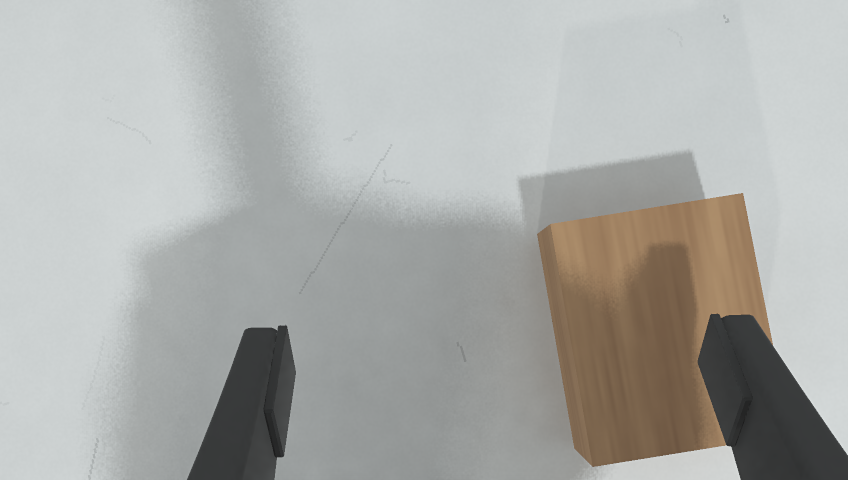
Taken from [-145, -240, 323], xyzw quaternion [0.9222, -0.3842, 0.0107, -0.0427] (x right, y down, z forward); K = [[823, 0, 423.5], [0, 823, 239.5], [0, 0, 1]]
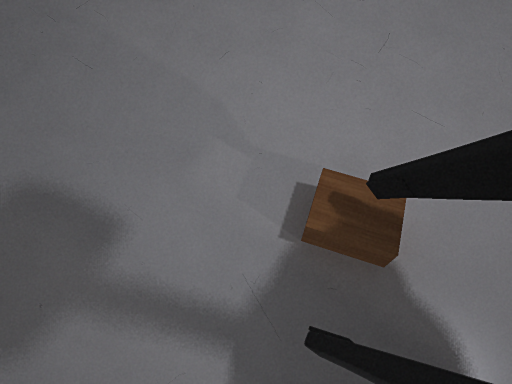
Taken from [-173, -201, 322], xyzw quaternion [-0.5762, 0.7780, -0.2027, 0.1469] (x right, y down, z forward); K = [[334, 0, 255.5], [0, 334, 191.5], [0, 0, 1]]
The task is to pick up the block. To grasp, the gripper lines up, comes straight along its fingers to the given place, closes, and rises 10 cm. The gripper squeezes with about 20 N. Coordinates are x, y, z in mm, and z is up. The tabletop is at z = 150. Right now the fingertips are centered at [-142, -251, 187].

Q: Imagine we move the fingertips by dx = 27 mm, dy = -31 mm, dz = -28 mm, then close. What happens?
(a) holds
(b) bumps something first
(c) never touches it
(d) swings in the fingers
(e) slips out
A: a

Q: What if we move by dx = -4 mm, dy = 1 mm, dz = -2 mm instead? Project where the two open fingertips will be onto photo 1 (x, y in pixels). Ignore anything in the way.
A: [274, 359] and [678, 348]
